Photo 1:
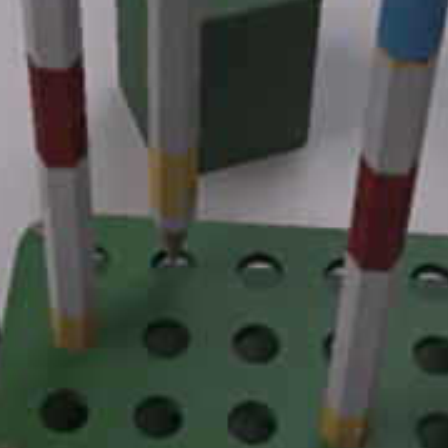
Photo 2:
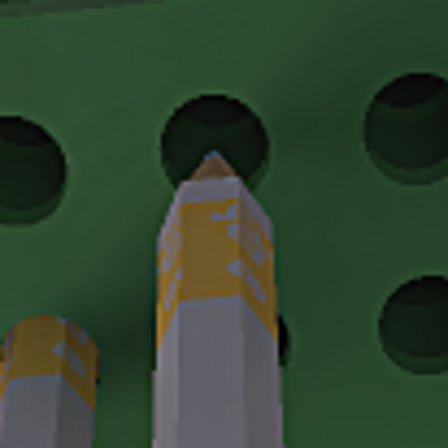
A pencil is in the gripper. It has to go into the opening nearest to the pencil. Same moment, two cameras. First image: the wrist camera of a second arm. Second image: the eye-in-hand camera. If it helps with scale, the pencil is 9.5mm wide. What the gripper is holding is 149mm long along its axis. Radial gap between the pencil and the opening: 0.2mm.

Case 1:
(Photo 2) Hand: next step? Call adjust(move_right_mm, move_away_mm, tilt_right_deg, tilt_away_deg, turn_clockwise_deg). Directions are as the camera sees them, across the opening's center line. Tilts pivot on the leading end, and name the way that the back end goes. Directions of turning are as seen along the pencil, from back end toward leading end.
adjust(0.0, 0.0, 0, 0, 0)
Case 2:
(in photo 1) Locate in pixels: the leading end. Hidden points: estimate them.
[173, 263]
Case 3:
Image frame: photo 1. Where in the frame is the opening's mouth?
[173, 266]
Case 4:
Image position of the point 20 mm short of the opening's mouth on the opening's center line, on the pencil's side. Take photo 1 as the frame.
[173, 206]
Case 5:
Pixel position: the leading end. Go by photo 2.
[214, 155]
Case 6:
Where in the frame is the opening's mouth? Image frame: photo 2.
[214, 151]
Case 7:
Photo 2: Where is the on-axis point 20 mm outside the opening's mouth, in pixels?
[216, 241]
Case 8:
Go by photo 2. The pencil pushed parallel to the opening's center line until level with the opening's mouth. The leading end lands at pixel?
[214, 151]
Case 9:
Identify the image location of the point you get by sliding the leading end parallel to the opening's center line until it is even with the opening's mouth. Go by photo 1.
[173, 266]
